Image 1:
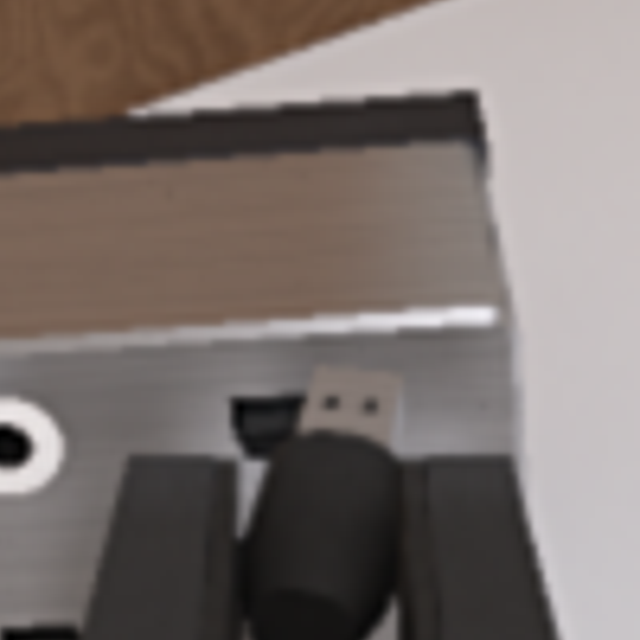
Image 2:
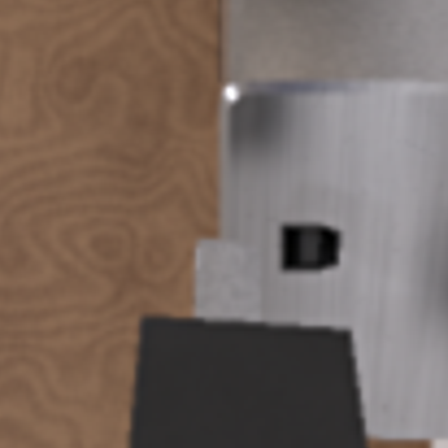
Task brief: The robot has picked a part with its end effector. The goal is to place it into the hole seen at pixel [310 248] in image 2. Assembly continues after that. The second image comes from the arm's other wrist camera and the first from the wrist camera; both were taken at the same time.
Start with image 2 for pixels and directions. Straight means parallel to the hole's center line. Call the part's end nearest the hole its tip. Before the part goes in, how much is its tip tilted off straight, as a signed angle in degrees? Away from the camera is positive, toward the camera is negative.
-10°
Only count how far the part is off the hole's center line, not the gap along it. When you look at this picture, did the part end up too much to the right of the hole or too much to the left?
left
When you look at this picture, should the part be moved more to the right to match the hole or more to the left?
right
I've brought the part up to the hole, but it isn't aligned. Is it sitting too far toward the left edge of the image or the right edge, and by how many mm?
The left edge, 10.5 mm
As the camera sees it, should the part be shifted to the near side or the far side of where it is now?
the far side
